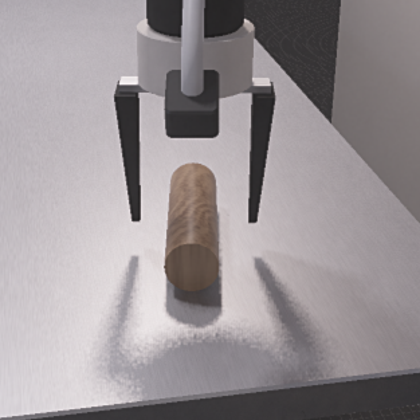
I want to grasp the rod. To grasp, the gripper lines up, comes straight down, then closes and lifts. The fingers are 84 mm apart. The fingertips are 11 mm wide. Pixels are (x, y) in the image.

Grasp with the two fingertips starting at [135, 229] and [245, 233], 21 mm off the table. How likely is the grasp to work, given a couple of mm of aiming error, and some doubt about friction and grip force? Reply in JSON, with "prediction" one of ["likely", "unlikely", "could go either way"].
{"prediction": "likely"}
